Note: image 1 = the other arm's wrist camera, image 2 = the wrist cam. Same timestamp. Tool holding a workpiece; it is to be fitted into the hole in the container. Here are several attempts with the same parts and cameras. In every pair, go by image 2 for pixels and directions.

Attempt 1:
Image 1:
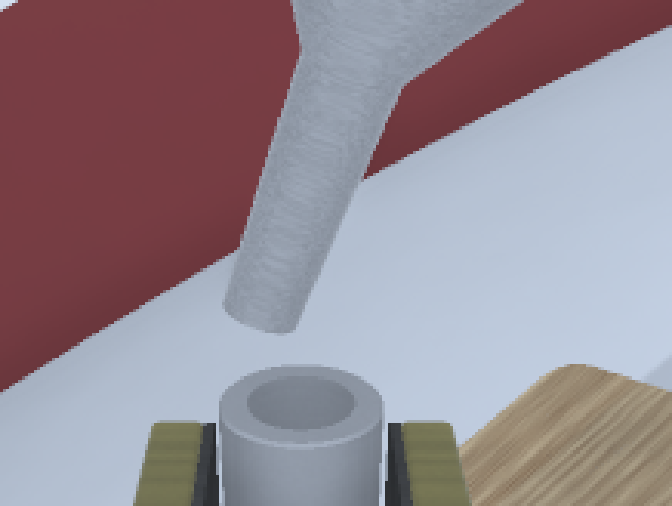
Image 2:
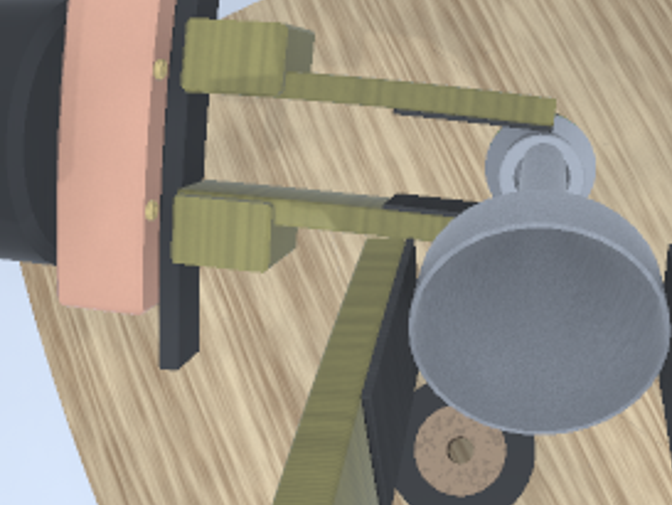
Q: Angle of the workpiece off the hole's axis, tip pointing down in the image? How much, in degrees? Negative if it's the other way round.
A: -20
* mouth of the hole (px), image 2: (542, 177)
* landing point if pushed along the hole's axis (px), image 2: (542, 157)

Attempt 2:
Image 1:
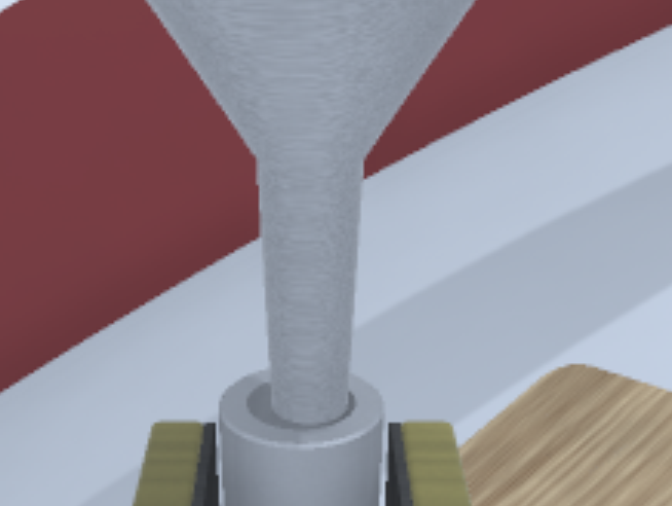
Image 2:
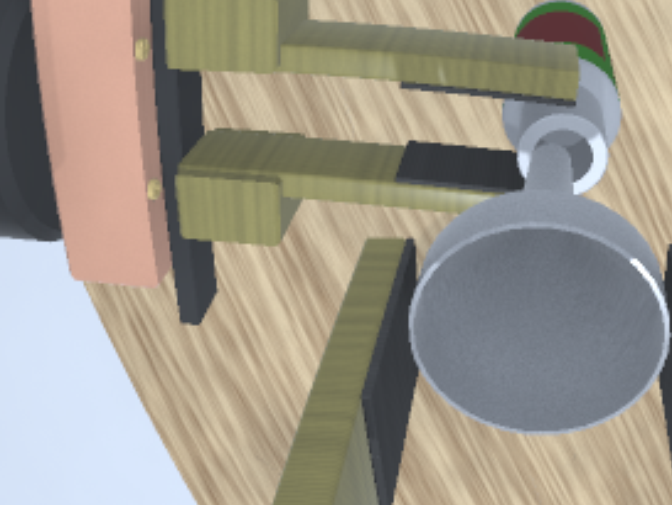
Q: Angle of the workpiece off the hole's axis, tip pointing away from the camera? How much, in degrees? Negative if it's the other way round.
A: 0
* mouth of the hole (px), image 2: (562, 157)
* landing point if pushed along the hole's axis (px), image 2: (550, 160)

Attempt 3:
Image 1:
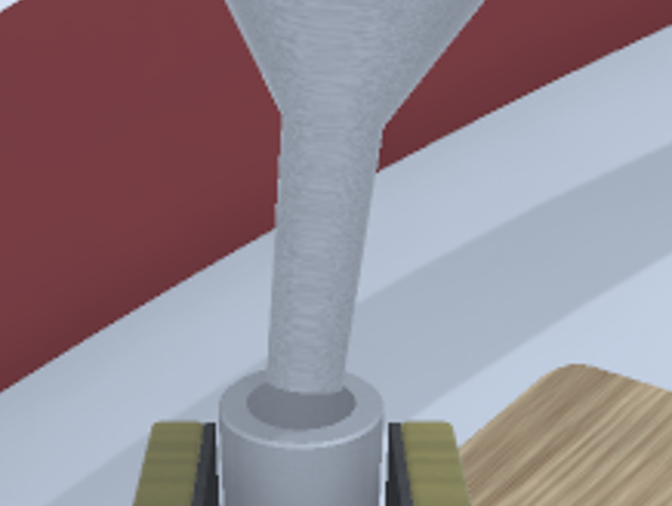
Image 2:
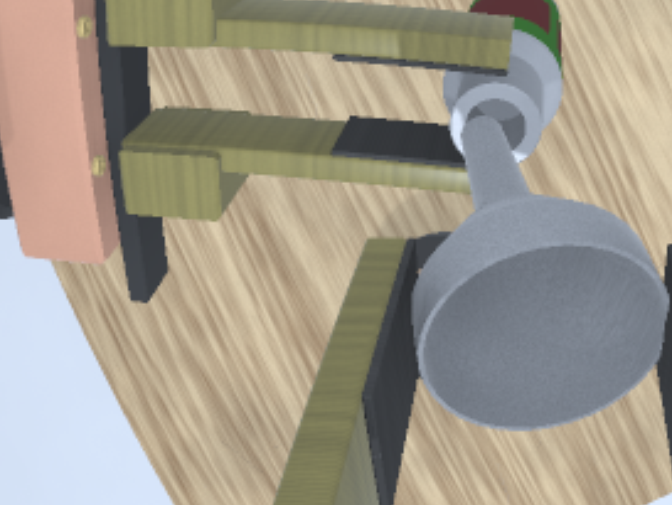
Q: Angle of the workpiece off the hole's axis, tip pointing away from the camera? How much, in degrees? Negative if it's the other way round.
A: -5
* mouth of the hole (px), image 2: (495, 127)
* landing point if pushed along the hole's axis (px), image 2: (483, 127)
